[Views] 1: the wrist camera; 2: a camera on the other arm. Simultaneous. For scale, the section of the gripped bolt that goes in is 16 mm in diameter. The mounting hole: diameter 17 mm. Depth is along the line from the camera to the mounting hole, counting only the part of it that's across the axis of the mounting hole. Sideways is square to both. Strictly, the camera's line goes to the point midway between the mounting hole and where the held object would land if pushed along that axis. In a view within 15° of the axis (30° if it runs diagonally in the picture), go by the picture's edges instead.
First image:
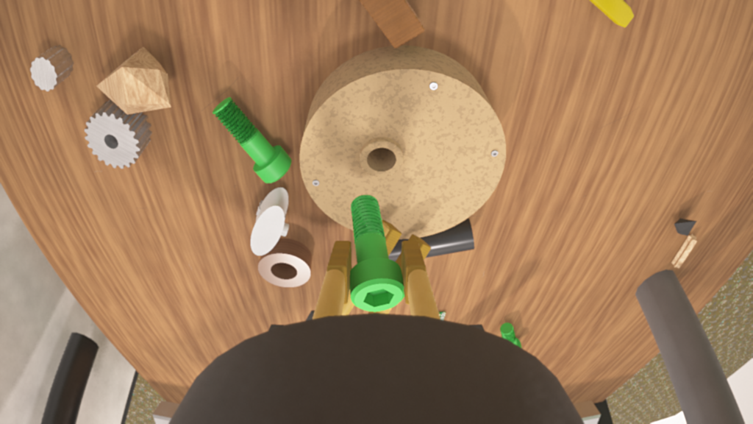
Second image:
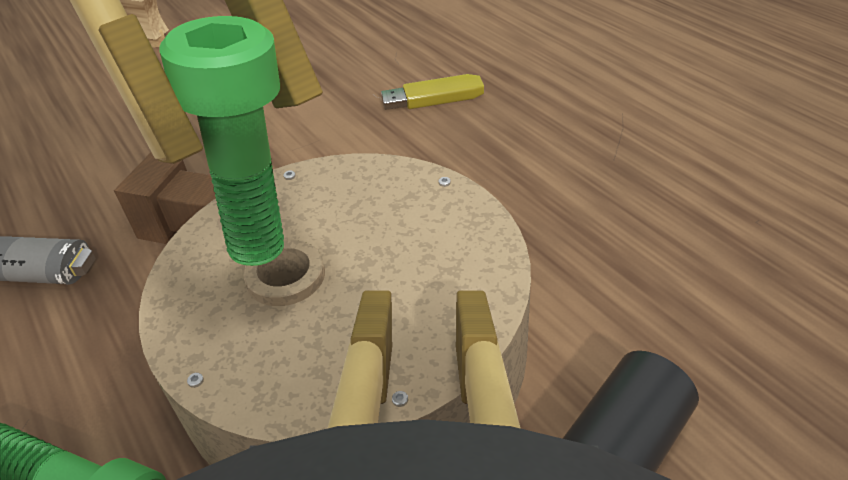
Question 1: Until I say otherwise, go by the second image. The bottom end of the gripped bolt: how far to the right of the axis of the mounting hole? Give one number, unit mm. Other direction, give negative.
-5.8
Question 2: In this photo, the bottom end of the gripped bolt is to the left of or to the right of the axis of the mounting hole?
Left
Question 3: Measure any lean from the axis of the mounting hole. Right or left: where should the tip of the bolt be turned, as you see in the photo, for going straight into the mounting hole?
right
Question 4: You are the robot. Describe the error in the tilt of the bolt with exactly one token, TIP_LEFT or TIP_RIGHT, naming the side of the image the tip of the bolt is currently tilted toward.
TIP_LEFT
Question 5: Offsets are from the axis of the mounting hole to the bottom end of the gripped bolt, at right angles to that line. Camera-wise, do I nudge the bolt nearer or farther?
farther
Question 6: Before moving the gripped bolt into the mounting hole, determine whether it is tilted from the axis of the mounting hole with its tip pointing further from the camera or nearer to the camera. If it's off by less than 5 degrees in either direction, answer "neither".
neither
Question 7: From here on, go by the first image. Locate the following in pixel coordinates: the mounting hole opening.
[381, 159]
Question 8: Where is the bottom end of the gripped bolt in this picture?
[364, 204]
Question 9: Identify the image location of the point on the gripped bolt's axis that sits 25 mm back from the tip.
[369, 237]
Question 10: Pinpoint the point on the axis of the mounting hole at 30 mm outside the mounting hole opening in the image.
[383, 193]
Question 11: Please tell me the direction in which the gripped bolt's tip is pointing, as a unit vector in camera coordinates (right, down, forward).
[-0.12, -0.68, 0.73]
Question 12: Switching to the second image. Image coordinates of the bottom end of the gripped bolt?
[256, 248]
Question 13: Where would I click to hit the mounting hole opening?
[283, 266]
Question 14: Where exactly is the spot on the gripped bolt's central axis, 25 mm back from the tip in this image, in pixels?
[242, 174]
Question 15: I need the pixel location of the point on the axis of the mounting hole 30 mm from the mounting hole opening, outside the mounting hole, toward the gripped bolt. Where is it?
[261, 195]
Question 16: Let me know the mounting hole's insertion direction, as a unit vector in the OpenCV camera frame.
[0.07, 0.72, 0.69]
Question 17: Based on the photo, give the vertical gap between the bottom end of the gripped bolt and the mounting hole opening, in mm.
24.3
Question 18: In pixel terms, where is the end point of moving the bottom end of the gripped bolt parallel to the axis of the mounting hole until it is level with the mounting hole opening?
[275, 305]
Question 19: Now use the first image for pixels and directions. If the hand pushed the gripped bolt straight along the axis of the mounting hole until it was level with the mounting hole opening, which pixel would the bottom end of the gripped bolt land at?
[364, 177]
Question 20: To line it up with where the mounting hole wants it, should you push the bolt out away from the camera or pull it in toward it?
Pull in
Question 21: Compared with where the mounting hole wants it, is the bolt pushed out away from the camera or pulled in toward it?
Pushed out
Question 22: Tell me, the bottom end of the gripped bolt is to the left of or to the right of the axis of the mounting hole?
Left
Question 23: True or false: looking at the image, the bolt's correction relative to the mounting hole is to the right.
True
